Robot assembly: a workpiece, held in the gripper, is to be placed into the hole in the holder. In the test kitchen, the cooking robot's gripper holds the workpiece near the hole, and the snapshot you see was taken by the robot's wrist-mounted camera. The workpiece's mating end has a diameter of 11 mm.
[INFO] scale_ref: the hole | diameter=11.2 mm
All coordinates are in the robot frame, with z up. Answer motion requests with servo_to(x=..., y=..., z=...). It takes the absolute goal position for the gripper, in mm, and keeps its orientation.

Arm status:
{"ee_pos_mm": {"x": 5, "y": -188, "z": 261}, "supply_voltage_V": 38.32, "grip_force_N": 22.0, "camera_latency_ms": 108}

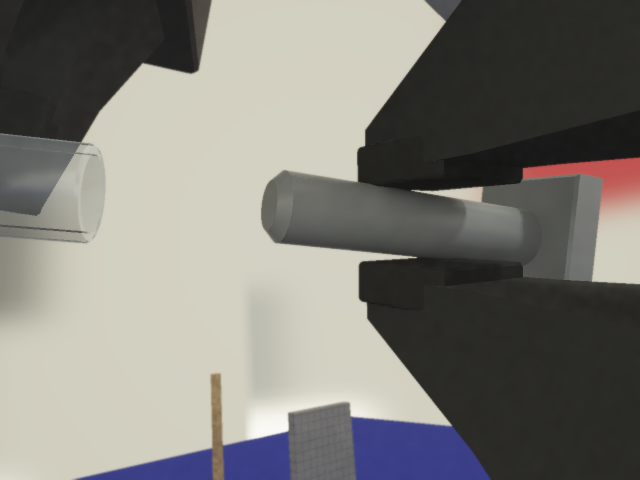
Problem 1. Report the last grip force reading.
22.0 N
